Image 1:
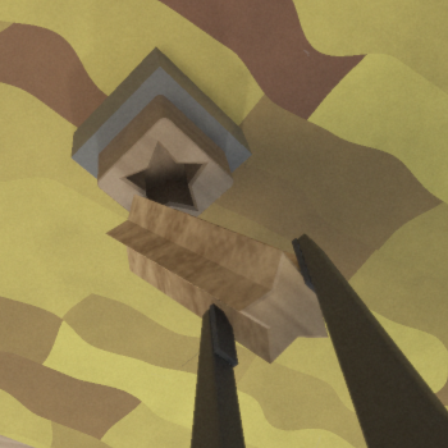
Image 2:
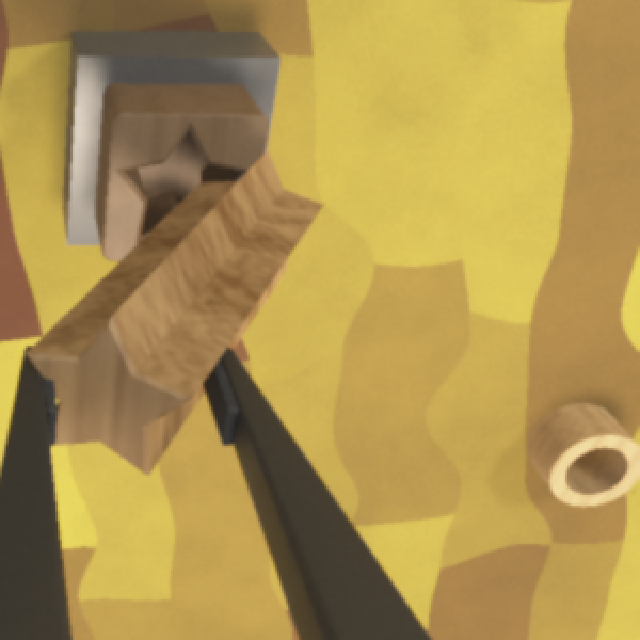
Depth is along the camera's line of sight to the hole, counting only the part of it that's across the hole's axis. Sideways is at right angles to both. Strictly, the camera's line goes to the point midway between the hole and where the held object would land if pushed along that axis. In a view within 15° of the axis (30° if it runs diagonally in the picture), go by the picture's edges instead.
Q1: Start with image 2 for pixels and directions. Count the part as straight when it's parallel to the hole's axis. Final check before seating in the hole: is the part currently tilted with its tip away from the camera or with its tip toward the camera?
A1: It is tilted with its tip 16.1° away from the camera.

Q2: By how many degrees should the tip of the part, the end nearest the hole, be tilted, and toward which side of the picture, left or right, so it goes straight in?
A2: 22.3° to the left

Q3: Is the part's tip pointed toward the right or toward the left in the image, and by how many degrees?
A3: Toward the right, 22.3°

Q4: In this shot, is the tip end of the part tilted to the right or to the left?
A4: It's tilted to the right.

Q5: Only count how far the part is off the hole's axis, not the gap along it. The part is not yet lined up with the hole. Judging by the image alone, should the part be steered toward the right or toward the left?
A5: Toward the left
